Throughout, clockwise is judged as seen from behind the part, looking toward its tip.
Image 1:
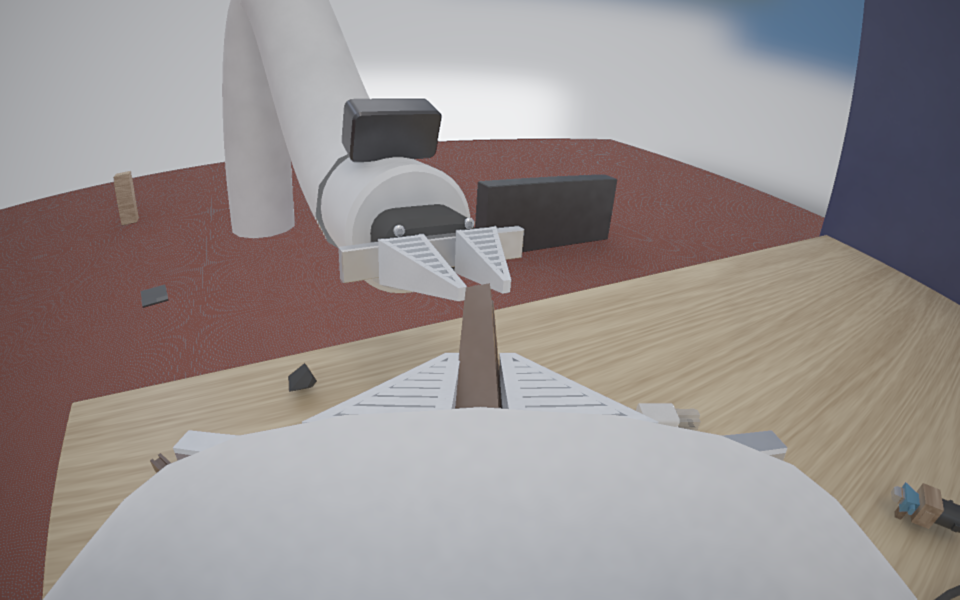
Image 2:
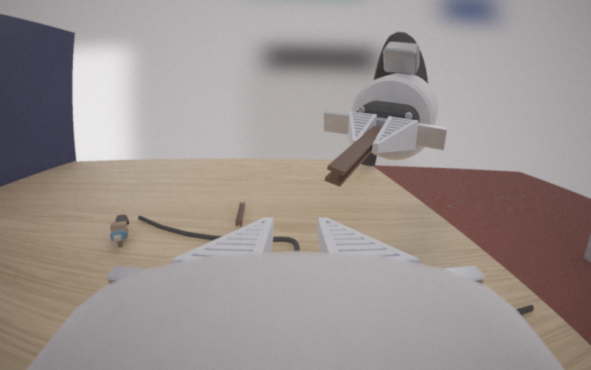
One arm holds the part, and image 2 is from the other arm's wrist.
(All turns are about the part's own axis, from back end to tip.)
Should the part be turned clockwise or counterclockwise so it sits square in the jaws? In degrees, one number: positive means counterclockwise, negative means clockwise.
-11

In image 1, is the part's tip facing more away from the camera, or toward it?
away
